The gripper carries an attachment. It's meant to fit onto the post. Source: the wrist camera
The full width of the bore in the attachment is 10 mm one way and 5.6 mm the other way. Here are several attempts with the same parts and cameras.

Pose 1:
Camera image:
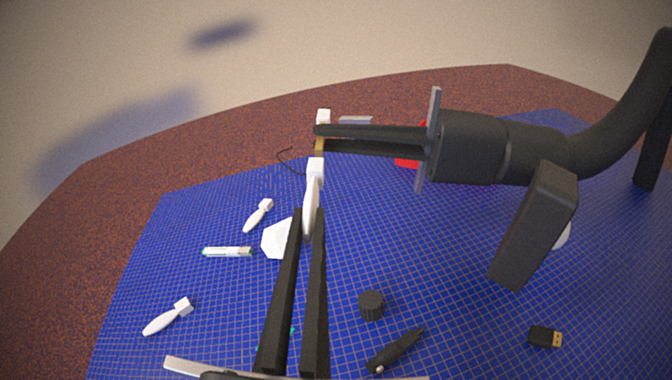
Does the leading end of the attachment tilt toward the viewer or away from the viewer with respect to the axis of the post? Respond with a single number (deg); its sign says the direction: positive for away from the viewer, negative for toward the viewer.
0

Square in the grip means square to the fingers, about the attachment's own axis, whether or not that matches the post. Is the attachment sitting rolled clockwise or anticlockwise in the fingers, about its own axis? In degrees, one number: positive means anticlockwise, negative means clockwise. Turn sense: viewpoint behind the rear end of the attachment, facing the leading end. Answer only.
0
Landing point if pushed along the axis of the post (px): [318, 155]
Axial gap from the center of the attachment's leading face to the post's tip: 15.2 mm

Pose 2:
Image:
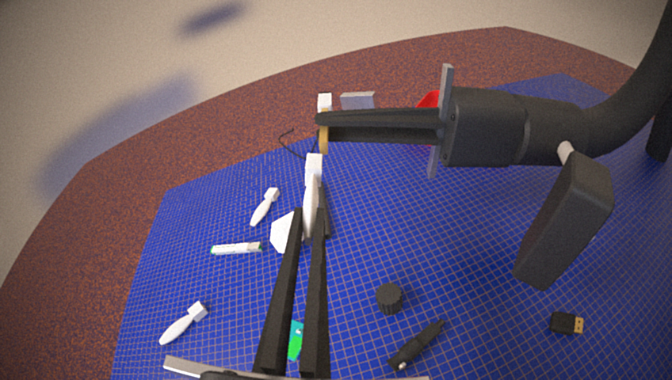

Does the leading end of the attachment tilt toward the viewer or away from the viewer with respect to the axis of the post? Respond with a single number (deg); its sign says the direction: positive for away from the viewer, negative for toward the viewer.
1

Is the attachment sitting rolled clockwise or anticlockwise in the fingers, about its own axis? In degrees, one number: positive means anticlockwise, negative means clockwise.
-4
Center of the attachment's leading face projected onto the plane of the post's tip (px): [314, 159]
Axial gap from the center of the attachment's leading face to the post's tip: 2.7 mm

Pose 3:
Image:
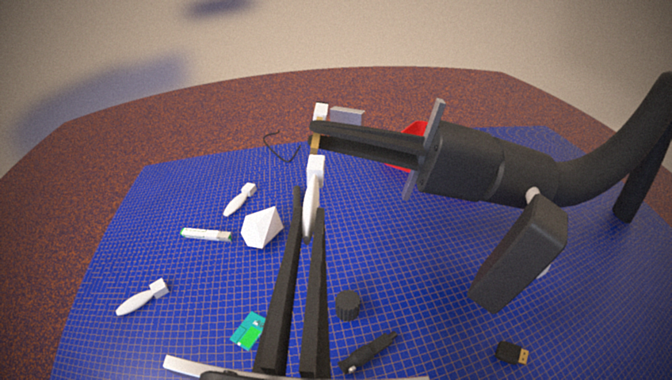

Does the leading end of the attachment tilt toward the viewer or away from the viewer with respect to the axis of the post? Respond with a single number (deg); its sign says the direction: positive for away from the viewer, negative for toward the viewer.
0

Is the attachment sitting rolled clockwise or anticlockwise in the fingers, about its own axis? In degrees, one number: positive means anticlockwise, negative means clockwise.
-1
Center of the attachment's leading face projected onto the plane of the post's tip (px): [318, 154]
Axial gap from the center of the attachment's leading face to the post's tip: 12.1 mm

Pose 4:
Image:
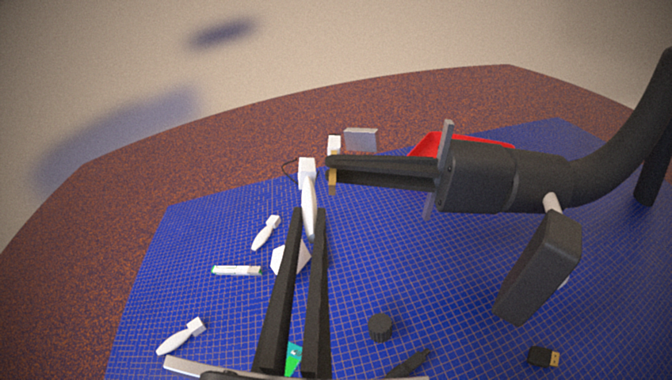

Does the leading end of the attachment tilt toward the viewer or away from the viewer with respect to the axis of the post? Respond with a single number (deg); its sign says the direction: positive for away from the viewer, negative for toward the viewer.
1

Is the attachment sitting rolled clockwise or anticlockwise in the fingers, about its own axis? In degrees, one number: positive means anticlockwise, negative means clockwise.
-7
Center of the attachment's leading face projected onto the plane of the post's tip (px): [306, 163]
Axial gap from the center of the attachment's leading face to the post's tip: 3.6 mm

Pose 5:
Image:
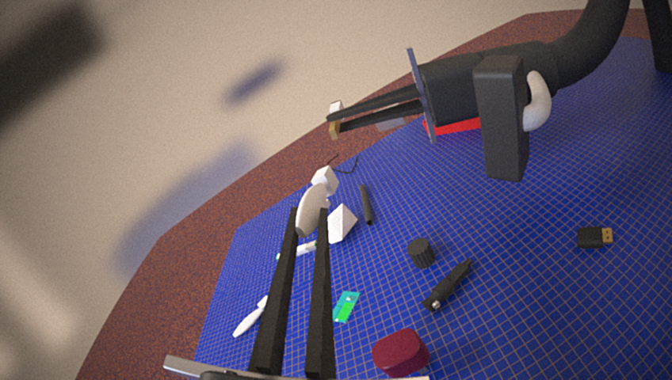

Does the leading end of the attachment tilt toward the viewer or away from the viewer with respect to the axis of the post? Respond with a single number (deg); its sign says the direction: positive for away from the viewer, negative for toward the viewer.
6

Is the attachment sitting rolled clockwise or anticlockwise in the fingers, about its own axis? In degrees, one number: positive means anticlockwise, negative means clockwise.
31
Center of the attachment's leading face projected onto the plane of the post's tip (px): [334, 137]
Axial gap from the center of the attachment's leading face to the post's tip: 66.2 mm

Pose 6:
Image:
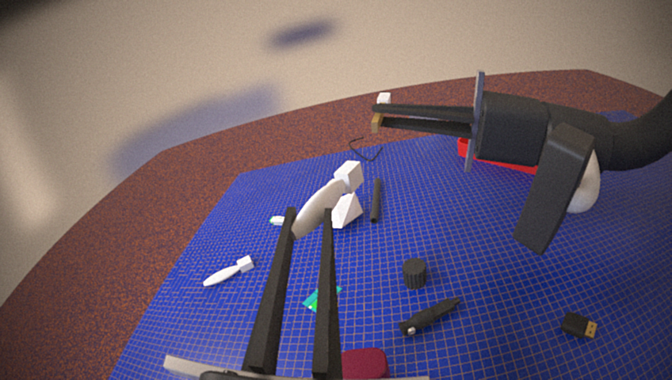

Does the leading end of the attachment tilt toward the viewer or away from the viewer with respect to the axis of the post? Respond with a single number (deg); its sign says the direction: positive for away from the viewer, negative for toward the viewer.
-5

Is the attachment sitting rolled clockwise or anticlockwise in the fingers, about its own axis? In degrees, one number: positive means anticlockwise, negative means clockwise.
17
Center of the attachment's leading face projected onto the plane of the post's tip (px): [371, 131]
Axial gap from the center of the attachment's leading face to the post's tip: 62.5 mm

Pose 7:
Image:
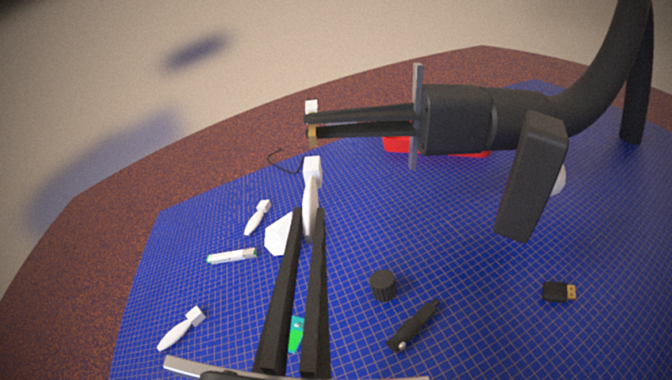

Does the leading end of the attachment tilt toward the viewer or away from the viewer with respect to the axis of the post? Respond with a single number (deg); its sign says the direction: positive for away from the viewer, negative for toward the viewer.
-2

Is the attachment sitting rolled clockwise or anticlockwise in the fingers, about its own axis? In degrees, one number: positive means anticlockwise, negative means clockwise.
6
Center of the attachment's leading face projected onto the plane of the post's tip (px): [313, 148]
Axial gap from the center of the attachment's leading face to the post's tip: 24.5 mm

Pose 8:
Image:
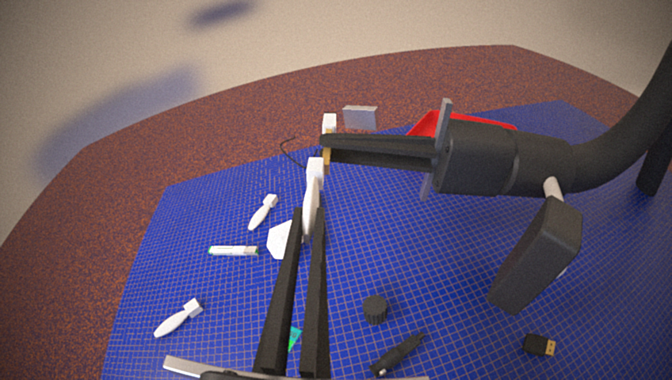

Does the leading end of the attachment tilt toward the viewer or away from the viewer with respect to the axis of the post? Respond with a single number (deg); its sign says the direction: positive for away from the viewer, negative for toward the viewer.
5

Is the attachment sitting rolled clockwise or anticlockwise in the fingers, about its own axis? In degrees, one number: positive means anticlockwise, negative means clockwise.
0
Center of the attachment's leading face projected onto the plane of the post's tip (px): [317, 160]
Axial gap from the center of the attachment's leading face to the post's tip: 7.0 mm
